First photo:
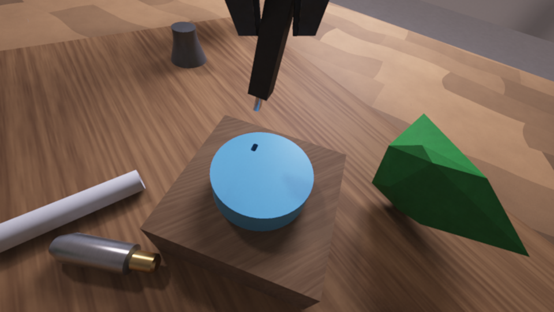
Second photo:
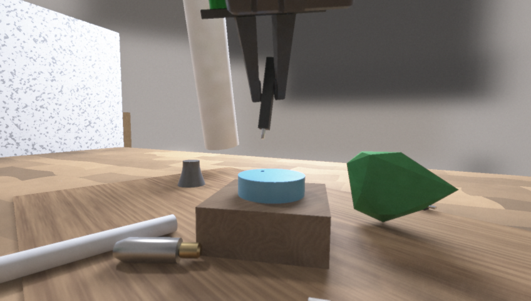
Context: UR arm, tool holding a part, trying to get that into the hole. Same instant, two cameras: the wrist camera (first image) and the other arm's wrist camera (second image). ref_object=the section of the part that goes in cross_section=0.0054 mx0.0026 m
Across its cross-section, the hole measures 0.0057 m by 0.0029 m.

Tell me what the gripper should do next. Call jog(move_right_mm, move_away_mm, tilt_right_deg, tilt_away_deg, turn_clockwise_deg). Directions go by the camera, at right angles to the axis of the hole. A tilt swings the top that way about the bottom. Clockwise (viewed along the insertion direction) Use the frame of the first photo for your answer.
jog(0.1, -0.1, -7, -8, 0)
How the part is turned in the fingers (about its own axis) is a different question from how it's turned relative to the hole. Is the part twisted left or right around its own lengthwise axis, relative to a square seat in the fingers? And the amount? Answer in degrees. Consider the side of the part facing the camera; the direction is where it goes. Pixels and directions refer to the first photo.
Hard to tell from this view: probably between 36.0° left and 3.0° left. I'd look again from closer, or from another side.
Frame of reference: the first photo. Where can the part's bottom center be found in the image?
[257, 108]
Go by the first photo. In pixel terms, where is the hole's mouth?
[254, 147]
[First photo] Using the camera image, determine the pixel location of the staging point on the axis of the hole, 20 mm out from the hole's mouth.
[256, 120]
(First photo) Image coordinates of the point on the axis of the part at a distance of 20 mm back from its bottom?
[266, 67]
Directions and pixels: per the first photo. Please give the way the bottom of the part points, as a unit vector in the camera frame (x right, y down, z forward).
[-0.25, 0.70, 0.67]
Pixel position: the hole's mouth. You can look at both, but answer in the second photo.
[262, 171]
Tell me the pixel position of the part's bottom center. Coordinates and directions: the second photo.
[262, 138]
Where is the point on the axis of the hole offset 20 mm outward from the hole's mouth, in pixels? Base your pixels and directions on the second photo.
[262, 147]
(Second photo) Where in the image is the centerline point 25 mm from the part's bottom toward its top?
[266, 109]
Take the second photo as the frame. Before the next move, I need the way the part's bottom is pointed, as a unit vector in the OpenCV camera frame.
[-0.12, 0.99, -0.05]
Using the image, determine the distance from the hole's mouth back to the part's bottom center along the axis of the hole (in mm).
27.7
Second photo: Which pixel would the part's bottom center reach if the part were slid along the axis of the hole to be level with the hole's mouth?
[262, 171]
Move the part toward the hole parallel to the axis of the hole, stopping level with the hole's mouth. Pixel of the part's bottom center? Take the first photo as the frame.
[254, 147]
